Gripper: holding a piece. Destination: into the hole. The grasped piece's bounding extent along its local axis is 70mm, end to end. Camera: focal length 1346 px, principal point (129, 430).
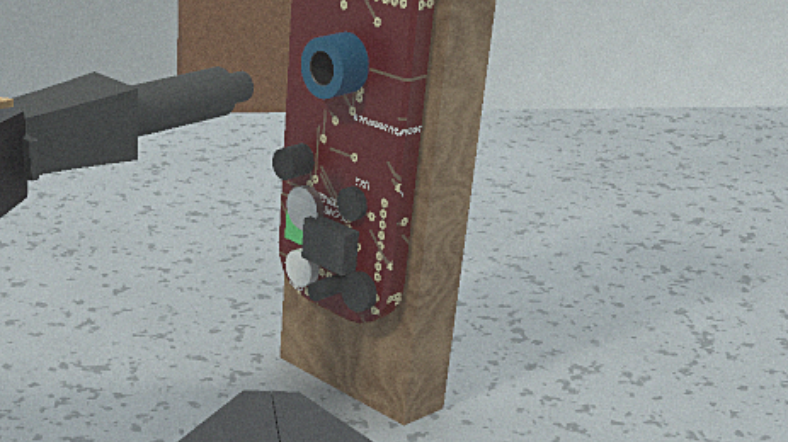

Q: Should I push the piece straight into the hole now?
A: Yes. It's lined up and straight, so guide it straight in.
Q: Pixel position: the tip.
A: (244, 85)
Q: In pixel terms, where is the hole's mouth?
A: (321, 68)
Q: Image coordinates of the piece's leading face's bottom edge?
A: (247, 100)
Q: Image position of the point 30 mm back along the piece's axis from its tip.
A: (87, 122)
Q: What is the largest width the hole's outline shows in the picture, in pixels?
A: 33 px
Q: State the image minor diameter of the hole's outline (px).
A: 22 px
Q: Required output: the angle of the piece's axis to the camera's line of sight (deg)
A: 51°
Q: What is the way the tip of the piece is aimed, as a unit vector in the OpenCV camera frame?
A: [0.80, -0.31, 0.51]
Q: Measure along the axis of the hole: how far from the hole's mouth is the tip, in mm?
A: 16 mm
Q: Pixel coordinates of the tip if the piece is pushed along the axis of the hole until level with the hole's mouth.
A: (320, 68)
